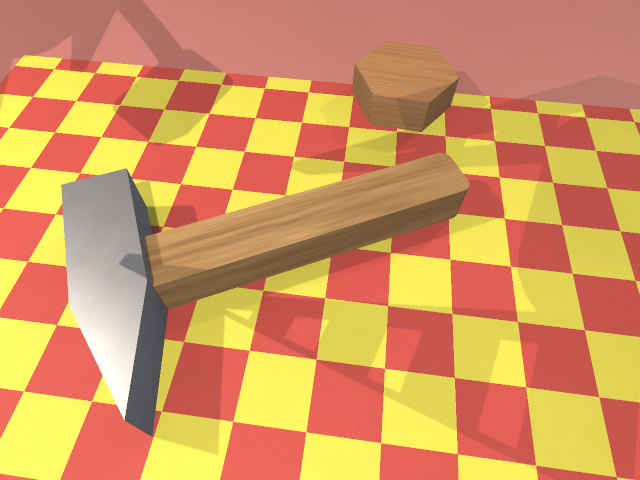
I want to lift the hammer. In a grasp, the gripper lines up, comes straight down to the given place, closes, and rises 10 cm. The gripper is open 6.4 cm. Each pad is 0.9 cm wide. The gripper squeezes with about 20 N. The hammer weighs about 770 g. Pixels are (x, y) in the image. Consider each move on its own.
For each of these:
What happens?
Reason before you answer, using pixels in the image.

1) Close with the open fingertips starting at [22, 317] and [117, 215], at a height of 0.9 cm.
Way in: a finger hits the hammer at [94, 184].
Answer: A finger hits the hammer on the way in.

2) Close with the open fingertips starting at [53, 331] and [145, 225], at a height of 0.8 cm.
Way in: a finger hits the hammer at [123, 194].
Answer: A finger hits the hammer on the way in.
